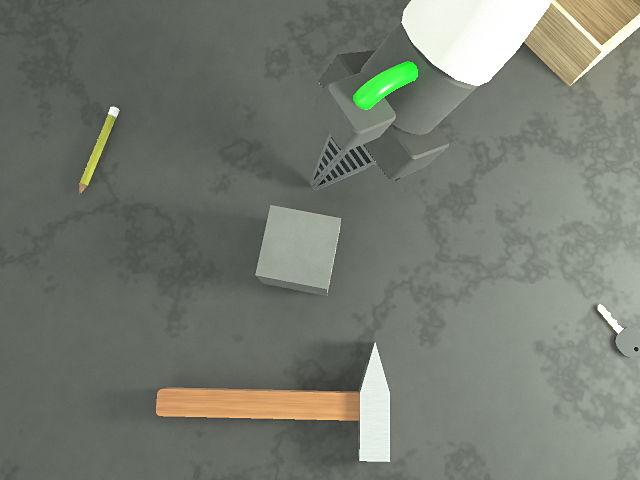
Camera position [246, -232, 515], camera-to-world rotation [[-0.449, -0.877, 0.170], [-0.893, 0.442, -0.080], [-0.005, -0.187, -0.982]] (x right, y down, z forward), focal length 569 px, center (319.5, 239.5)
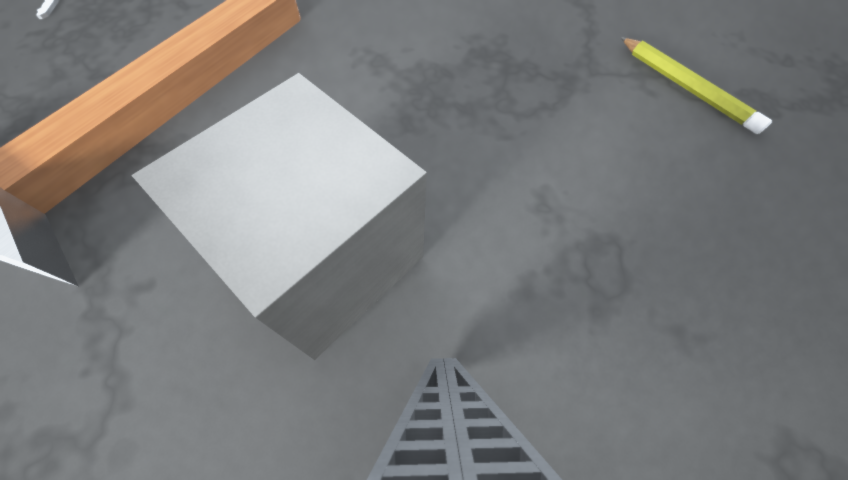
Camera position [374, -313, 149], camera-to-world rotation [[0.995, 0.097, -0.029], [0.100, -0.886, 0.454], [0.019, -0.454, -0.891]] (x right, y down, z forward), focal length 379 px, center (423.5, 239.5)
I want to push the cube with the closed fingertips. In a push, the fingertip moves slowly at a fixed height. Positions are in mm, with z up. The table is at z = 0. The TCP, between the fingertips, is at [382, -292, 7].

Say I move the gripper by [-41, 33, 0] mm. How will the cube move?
It slides along with almost no turn.

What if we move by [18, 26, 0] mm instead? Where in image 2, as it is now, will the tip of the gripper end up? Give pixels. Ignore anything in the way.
[494, 304]
